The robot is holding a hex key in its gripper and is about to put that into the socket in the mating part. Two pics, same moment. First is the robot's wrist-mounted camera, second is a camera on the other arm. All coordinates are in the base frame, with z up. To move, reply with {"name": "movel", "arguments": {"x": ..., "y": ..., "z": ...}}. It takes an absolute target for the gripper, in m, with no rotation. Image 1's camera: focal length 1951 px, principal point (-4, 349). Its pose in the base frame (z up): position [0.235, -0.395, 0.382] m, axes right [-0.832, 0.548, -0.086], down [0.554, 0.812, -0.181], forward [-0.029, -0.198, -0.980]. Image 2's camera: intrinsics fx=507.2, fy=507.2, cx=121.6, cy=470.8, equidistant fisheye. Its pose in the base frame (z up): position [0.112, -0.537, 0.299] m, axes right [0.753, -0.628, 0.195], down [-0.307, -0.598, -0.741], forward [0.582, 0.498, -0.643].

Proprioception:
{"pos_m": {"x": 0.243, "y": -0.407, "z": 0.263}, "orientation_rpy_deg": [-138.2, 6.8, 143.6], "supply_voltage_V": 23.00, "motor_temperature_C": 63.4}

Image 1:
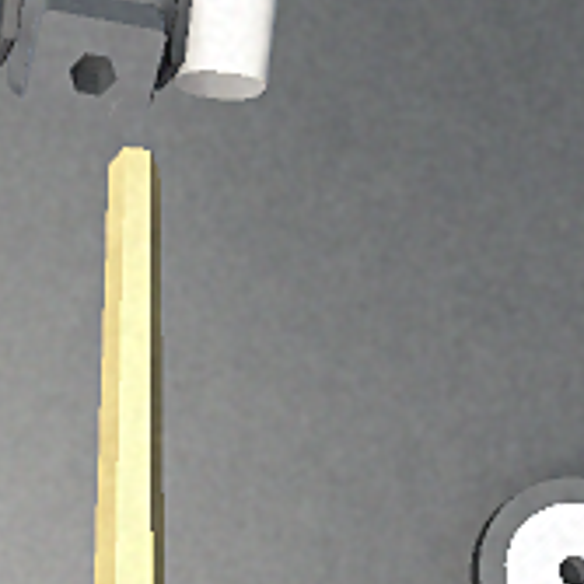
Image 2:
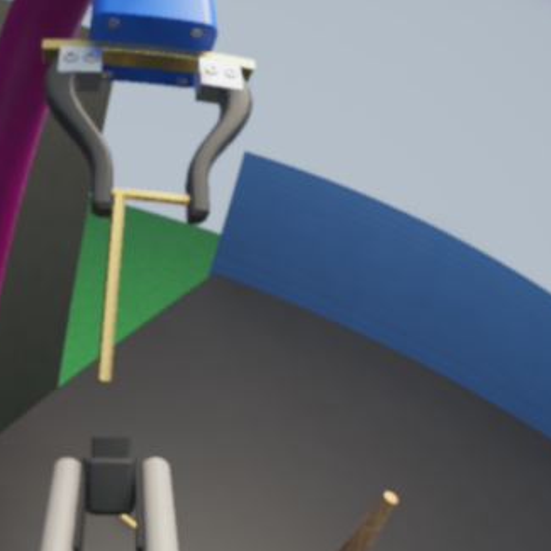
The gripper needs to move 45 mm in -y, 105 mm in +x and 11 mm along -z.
{"name": "movel", "arguments": {"x": 0.348, "y": -0.452, "z": 0.252}}

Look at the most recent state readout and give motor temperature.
63.4 C
